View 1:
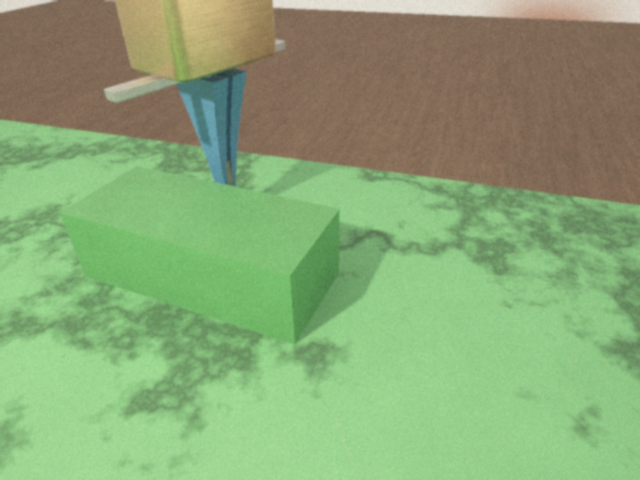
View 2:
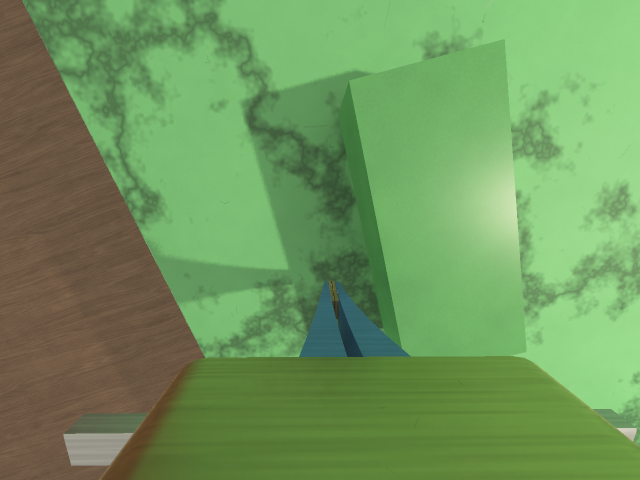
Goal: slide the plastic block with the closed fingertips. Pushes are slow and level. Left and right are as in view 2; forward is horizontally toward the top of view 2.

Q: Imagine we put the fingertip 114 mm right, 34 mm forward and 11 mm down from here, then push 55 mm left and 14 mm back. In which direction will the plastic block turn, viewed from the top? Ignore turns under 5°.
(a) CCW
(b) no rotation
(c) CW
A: c
